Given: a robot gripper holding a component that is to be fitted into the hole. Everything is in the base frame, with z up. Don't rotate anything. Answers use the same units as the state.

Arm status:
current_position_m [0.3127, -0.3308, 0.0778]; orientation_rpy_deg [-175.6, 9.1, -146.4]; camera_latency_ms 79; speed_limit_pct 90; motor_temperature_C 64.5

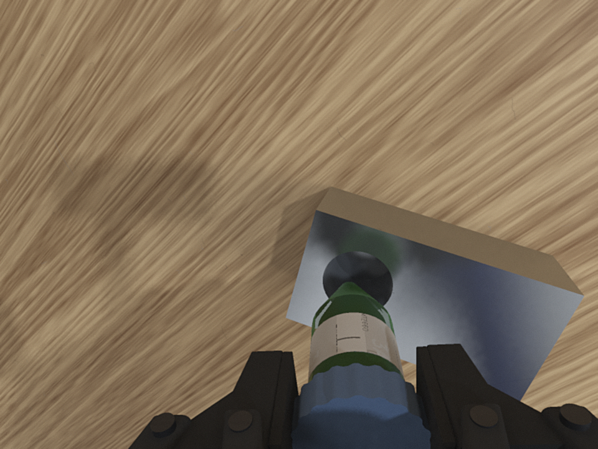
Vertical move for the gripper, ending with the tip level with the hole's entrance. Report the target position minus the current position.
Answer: [0.0000, 0.0000, -0.0029]
